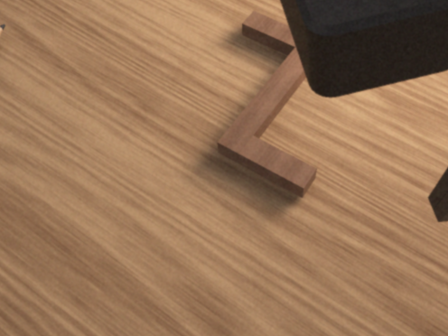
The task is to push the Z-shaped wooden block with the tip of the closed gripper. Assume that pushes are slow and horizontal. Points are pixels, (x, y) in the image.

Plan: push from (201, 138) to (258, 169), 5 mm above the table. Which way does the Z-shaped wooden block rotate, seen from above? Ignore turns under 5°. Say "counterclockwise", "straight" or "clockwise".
counterclockwise
